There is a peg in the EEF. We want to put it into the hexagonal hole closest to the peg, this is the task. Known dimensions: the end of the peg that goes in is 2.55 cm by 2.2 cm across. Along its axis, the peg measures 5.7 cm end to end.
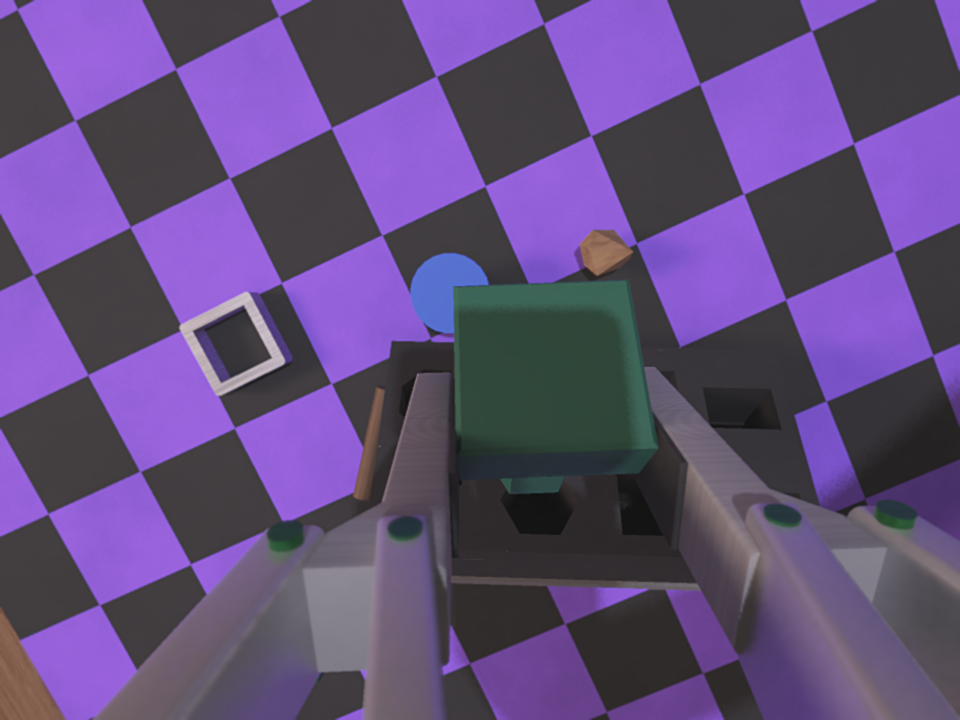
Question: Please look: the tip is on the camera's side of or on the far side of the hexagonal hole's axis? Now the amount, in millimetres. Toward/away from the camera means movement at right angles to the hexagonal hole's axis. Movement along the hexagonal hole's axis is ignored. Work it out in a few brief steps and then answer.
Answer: Tip at (530, 452), hexagonal hole at (539, 500)
Gap along the axis ≈ 40.0 mm
Pushed straight in, it lands at (522, 503)
Its miss has a component of 6.2 px towards the camera
Scale that way ≈ 2.92 px/mm
Offset = 6.2 / 2.92 = 2.1 mm
So: camera's side, 2.1 mm
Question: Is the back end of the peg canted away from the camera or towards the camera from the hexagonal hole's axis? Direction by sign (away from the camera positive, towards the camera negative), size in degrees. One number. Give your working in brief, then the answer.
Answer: If it were straight, the peg would be seen about 24° from end-on
It's seen about 18° from end-on
Its back end leans 24 - 18 = 6° towards the camera, so its tip points away from the camera
So: -6
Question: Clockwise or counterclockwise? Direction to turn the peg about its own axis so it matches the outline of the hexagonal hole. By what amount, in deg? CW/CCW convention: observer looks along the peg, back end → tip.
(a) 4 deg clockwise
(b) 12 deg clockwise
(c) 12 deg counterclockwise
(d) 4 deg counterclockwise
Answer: a
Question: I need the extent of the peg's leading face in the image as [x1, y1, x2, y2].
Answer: [486, 414, 575, 493]
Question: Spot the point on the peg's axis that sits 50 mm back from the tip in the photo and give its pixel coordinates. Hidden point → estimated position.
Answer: (546, 374)
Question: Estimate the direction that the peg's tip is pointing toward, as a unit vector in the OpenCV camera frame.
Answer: [0.01, 0.44, 0.90]
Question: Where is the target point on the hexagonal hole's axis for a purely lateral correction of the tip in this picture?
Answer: (551, 450)
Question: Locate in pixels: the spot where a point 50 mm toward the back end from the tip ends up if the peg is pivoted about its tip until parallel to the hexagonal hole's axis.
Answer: (548, 350)
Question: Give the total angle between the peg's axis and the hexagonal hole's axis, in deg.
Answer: 6 deg
